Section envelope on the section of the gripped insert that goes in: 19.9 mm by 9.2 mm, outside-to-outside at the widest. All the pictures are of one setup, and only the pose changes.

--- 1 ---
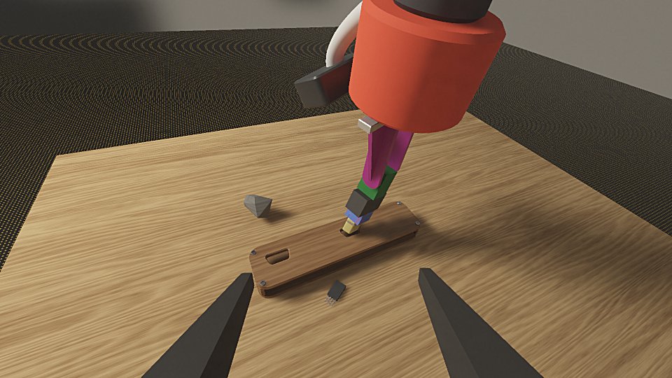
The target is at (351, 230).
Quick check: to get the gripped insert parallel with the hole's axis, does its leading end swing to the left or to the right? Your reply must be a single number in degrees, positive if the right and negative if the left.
16.6

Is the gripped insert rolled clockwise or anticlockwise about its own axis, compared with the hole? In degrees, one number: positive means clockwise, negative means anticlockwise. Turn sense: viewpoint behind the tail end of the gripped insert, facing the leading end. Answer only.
-20.2

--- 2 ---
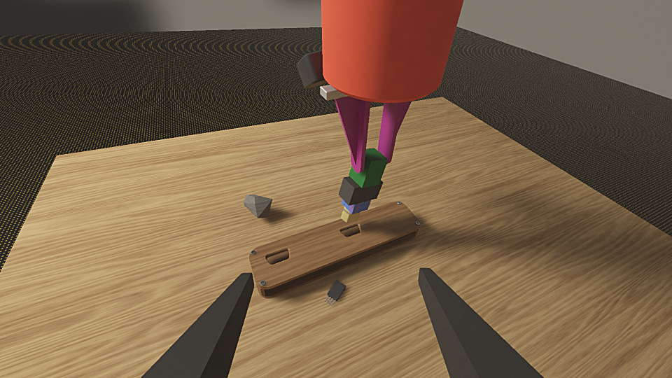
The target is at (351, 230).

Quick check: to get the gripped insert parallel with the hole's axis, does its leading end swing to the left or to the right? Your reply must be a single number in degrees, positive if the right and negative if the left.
9.3

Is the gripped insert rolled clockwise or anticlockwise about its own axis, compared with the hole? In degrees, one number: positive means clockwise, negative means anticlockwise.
-7.3

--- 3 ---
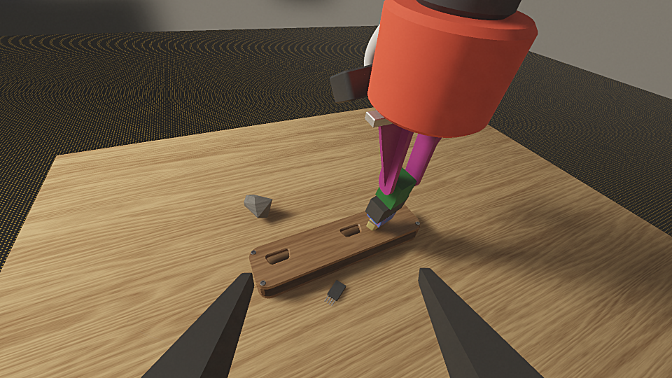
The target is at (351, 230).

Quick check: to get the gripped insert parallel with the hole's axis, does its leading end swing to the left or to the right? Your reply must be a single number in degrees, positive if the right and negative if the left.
9.5

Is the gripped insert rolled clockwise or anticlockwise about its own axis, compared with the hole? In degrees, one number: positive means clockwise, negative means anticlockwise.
-13.9

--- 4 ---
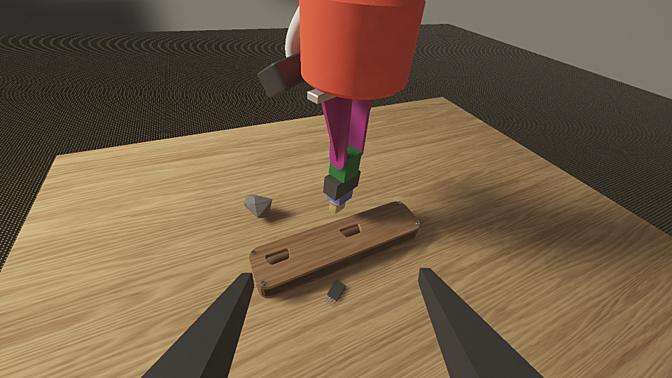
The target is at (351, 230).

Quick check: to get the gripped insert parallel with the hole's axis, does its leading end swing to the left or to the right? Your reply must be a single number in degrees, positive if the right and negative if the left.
3.2

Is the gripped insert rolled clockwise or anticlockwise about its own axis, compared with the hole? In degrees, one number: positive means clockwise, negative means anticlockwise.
-21.2

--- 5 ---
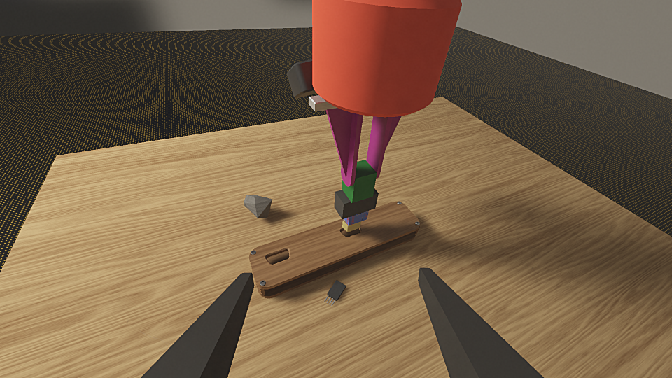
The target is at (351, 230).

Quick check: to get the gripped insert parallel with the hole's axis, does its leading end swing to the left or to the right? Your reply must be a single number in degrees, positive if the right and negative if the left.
0.0

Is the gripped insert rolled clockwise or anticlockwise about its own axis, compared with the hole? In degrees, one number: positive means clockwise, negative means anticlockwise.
0.0

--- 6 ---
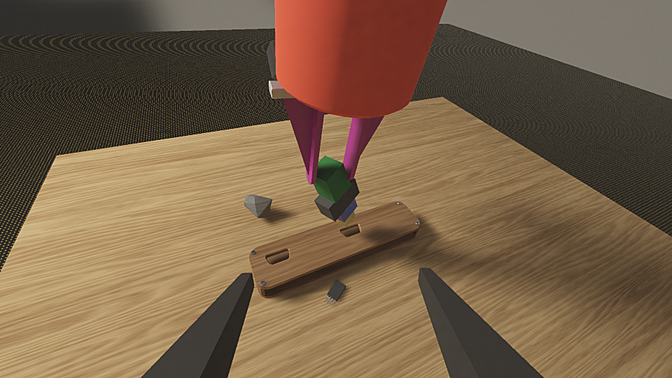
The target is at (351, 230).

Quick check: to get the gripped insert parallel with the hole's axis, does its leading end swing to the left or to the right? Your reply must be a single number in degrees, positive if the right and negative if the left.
-16.8

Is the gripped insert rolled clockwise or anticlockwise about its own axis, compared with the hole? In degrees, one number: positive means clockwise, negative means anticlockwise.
-23.3

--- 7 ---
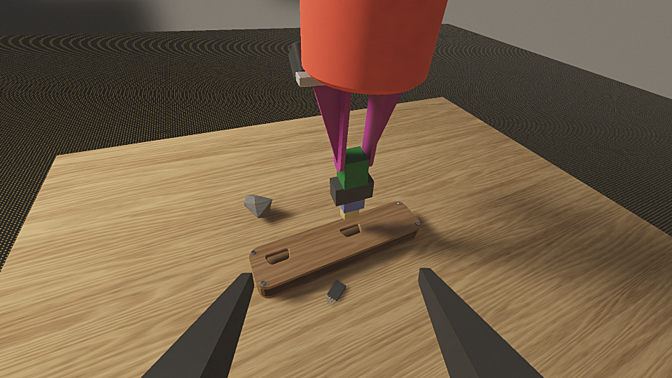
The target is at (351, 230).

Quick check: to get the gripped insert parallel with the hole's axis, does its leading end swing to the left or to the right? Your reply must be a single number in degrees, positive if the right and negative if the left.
-3.4

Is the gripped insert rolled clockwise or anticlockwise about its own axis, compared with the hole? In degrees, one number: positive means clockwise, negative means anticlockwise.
7.4

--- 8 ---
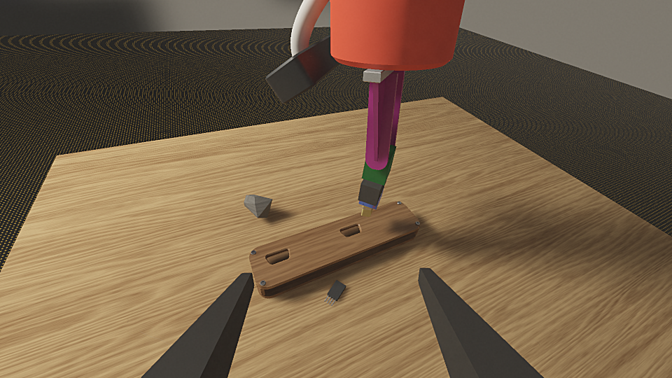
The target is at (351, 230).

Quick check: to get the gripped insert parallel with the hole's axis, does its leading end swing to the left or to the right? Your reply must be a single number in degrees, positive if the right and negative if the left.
1.3

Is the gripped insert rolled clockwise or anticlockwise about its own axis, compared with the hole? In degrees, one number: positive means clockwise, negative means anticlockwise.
-41.9
